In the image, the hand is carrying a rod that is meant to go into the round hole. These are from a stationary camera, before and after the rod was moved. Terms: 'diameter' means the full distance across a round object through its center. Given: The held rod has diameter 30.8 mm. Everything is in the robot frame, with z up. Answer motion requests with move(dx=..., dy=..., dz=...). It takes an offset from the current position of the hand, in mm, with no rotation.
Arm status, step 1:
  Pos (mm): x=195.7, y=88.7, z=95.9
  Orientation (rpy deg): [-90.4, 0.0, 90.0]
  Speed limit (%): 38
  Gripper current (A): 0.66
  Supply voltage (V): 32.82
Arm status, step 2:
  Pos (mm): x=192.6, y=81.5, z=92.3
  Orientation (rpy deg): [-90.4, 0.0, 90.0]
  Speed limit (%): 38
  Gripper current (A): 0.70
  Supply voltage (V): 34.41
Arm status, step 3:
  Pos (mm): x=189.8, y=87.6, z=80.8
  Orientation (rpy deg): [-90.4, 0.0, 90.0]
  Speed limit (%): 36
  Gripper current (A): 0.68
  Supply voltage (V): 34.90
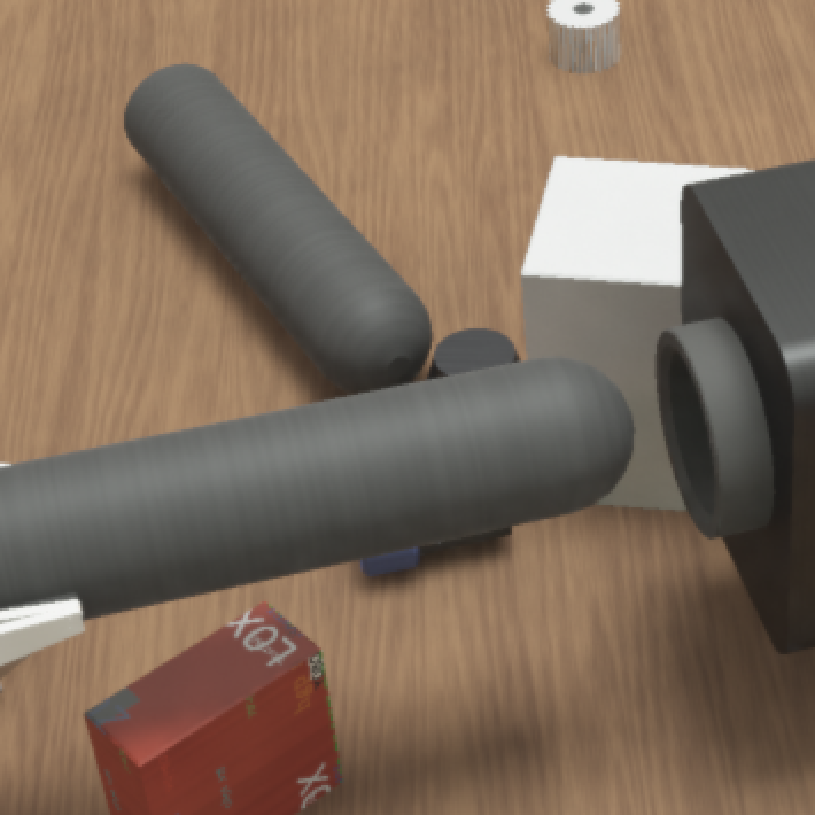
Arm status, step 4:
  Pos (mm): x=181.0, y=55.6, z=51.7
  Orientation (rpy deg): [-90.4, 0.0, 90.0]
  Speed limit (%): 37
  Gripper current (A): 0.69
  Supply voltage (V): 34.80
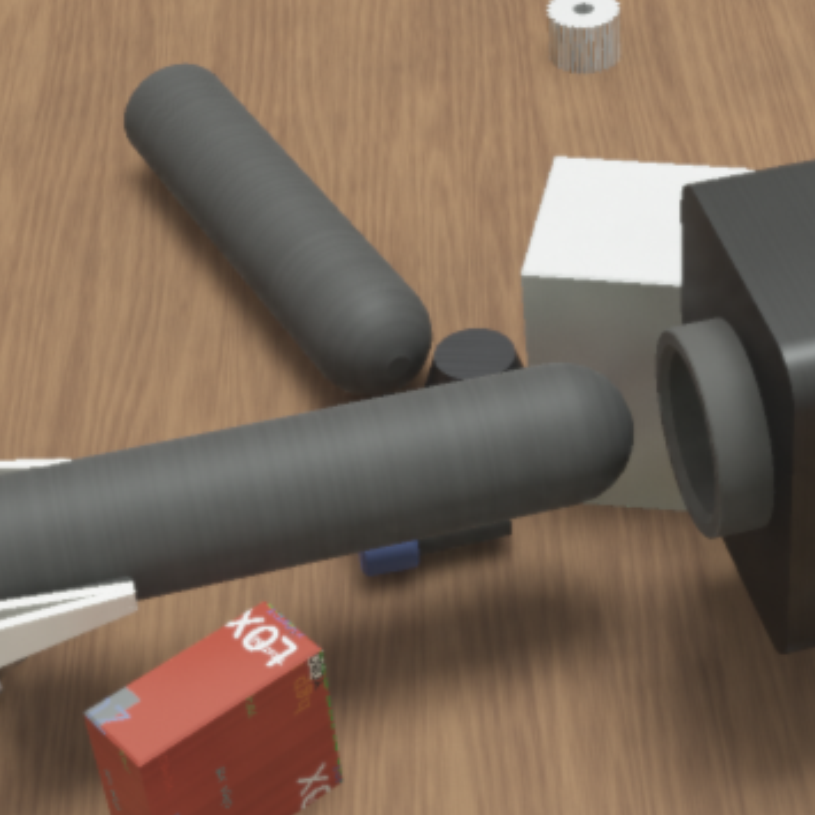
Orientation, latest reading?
[-90.4, 0.0, 90.0]
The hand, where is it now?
x=181.0, y=55.6, z=51.7
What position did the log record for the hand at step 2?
x=192.6, y=81.5, z=92.3
